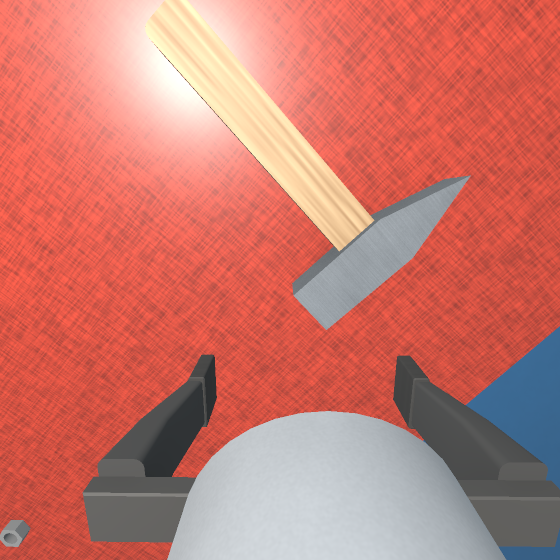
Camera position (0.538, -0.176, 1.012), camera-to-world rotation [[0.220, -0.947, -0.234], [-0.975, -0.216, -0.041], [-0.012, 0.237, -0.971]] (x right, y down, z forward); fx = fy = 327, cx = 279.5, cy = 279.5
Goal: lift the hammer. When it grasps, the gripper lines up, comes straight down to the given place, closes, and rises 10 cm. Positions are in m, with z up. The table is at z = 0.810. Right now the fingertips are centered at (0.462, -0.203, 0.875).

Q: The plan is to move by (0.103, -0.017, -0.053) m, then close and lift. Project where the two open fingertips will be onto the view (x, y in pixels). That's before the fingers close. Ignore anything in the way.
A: (298, 168) and (449, 168)

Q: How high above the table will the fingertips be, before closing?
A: 0.012 m

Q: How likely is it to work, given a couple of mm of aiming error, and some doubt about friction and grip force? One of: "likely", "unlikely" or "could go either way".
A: unlikely

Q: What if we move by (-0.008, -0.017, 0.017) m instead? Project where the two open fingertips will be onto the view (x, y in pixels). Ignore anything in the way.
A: (243, 424) and (441, 426)

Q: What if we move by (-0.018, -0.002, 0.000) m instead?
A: (212, 411) and (386, 412)

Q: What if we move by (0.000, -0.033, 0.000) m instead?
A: (285, 390) and (463, 391)

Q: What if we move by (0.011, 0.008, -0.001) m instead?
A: (202, 352) and (384, 353)

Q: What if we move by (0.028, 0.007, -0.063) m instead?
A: (233, 284) and (364, 284)

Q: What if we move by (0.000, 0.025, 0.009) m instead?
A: (155, 375) and (345, 376)

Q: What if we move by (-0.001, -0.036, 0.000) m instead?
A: (291, 395) and (468, 396)
